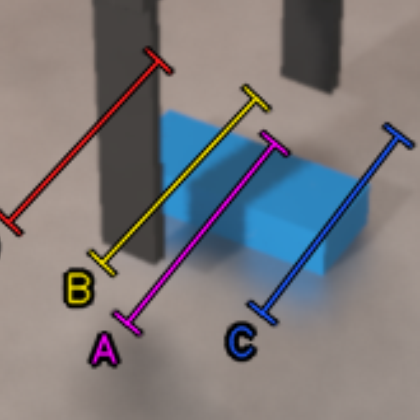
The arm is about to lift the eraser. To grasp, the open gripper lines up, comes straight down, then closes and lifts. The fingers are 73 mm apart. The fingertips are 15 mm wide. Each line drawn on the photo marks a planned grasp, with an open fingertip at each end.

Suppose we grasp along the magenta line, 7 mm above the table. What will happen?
It's held firmly, and lifts cleanly.
